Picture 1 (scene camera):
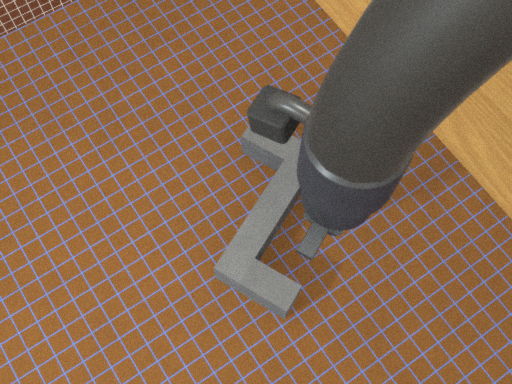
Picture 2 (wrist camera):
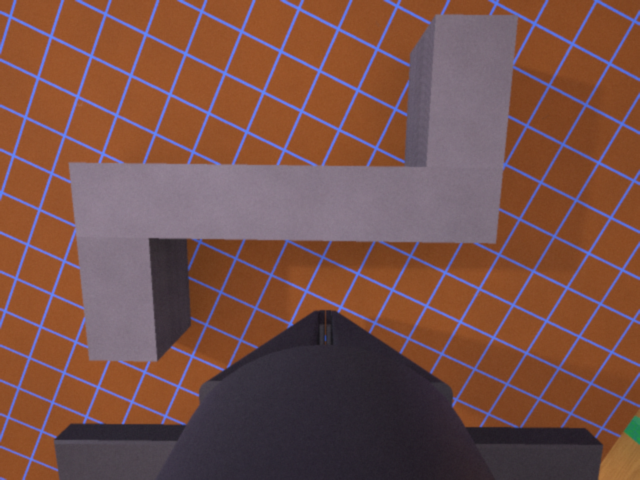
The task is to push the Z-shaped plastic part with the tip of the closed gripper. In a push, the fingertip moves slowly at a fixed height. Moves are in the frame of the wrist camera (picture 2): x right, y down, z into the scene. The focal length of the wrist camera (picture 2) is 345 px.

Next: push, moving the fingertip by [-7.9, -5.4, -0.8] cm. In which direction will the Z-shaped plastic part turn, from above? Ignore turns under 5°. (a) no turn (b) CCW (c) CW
c

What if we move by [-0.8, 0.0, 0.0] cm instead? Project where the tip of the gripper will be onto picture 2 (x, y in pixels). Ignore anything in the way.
[306, 324]

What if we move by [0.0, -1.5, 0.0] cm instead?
[325, 289]

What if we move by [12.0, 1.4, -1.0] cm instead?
[623, 365]

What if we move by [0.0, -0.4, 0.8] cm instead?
[324, 311]
